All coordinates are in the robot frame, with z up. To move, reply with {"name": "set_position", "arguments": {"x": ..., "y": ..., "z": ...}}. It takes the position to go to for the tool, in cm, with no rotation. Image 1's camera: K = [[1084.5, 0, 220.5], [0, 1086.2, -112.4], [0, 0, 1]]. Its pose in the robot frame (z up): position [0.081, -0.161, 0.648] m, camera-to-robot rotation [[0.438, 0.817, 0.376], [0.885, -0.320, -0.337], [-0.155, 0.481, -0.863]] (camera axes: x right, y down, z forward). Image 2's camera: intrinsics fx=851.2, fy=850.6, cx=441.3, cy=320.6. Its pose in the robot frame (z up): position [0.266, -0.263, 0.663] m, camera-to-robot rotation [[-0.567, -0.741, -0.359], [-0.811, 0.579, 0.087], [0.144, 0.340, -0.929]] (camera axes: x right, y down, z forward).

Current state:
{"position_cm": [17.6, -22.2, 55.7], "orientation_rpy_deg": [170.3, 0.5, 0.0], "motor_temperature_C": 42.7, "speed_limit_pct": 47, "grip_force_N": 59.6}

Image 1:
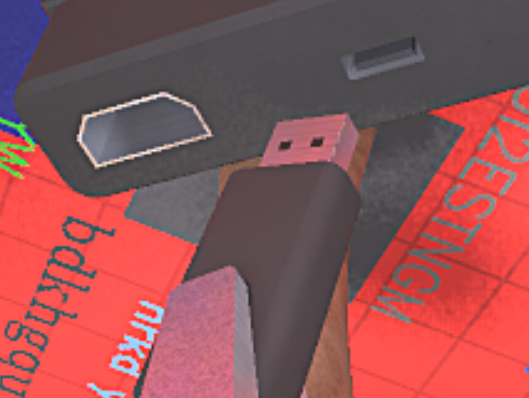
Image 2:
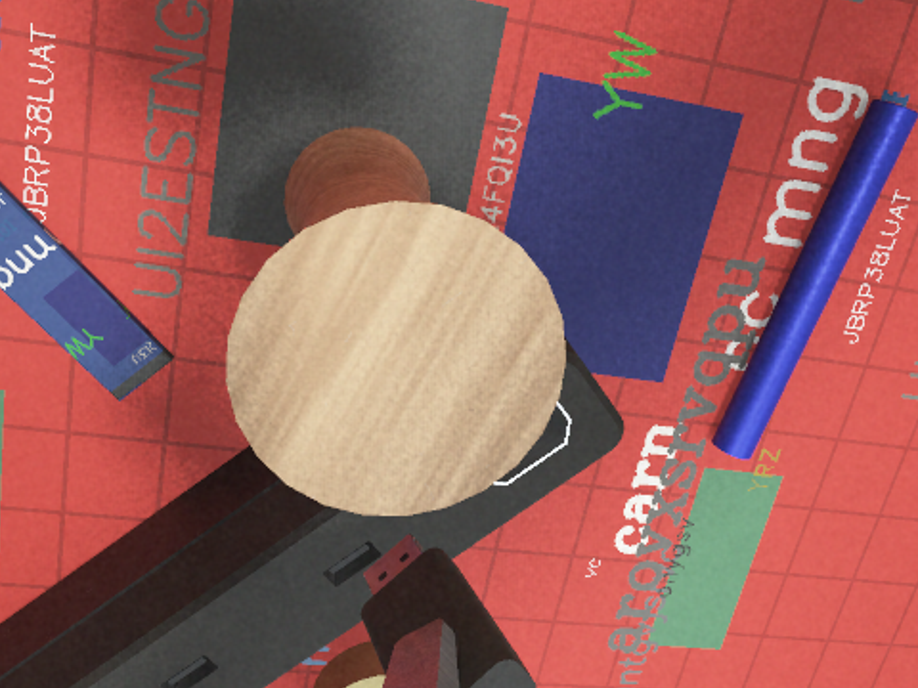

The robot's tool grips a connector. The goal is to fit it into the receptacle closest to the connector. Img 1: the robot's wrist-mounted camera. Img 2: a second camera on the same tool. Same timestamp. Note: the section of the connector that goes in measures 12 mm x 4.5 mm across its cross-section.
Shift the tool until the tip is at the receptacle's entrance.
{"name": "set_position", "arguments": {"x": 17.4, "y": -21.1, "z": 54.7}}
